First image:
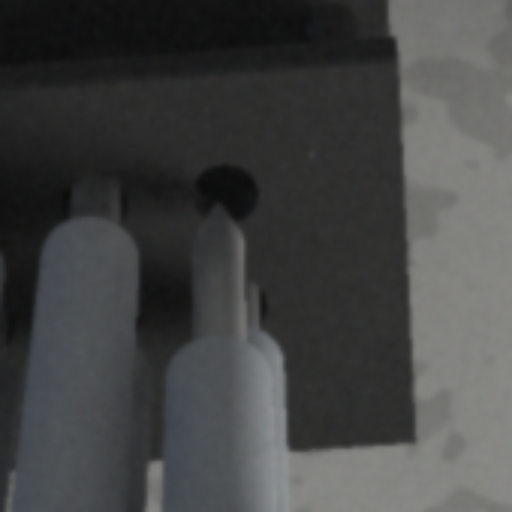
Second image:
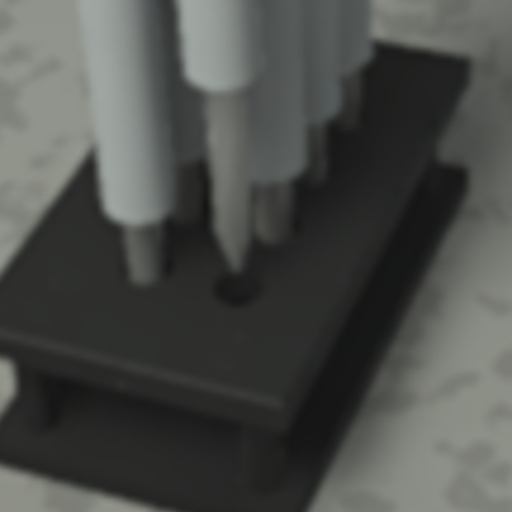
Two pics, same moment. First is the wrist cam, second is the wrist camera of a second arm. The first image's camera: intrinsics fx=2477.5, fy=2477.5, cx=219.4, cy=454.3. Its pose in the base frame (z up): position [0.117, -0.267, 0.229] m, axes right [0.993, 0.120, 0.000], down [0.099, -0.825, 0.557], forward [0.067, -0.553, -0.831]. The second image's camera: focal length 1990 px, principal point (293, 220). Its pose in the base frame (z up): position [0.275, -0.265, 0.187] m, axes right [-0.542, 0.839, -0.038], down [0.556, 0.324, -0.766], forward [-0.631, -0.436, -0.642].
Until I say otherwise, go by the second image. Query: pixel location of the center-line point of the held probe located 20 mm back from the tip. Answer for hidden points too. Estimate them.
(228, 140)
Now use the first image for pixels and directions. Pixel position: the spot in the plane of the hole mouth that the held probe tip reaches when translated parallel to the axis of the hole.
(218, 196)
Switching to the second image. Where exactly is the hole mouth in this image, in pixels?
(238, 288)
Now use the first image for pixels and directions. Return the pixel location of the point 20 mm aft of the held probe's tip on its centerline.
(218, 317)
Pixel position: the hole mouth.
(225, 194)
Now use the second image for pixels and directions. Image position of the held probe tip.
(238, 271)
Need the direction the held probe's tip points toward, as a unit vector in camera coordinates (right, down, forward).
[0.04, 0.76, 0.64]
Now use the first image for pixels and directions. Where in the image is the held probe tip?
(218, 206)
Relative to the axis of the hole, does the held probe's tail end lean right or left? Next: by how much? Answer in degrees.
0°
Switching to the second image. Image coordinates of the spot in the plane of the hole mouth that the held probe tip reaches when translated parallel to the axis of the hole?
(239, 284)
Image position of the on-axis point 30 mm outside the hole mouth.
(223, 87)
